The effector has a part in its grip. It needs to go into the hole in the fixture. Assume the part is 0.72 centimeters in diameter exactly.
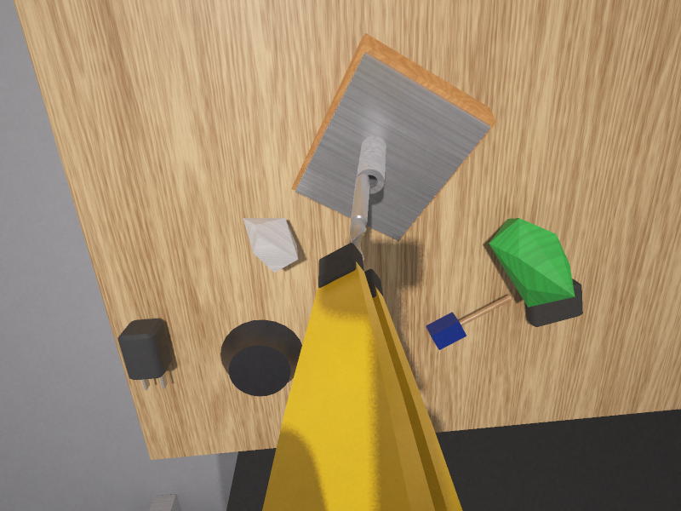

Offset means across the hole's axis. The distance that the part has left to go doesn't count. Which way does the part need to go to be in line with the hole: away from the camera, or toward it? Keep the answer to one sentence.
It needs to go away from the camera.
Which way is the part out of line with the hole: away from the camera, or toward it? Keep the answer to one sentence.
It is out of line toward the camera.
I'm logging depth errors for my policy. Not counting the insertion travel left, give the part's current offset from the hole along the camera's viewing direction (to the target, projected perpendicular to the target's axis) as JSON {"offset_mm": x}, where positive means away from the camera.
{"offset_mm": -1}
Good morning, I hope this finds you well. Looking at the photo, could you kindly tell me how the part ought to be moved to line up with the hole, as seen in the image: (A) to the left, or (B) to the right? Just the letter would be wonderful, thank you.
B
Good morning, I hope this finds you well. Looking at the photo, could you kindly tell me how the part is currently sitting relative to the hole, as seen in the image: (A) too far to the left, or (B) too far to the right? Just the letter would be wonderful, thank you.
A
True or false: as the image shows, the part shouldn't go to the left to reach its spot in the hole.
True
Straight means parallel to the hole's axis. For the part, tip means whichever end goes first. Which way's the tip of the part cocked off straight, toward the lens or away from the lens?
Toward
